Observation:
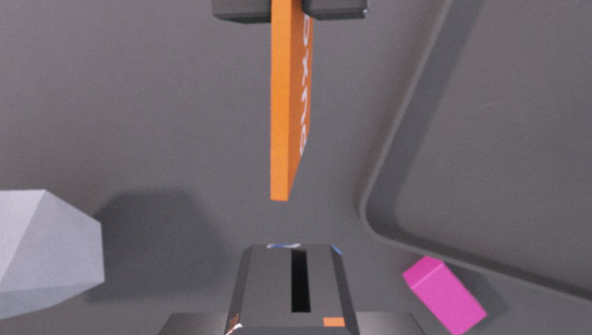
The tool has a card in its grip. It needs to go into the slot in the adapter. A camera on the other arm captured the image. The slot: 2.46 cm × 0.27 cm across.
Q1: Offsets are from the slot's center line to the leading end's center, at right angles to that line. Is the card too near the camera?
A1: Yes
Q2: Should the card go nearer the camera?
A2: No
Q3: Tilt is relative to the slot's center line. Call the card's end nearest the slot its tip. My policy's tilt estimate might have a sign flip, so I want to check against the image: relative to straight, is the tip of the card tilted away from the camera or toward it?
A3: The tip is tilted away from the camera.
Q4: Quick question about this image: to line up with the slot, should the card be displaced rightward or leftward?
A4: It should be displaced rightward.
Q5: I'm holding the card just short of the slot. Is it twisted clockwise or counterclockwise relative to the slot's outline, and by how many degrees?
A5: Clockwise, 8 degrees.
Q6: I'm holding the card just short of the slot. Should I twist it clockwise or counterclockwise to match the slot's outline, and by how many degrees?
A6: Counterclockwise, 8 degrees.
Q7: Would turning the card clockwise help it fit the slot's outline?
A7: No.
